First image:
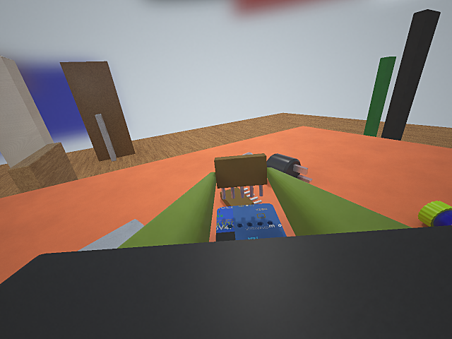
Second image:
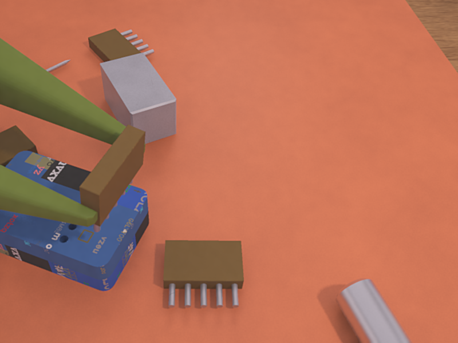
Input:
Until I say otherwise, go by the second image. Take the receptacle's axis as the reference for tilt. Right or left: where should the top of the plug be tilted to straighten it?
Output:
left
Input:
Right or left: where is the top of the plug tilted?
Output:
right
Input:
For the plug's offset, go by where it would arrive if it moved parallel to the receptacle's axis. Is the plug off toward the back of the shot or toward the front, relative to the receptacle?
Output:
Toward the front
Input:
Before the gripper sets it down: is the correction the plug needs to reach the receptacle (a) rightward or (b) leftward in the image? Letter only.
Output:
b
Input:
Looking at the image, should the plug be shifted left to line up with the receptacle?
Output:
Yes
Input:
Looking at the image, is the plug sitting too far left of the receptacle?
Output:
No
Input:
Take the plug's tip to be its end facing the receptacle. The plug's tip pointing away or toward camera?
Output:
away
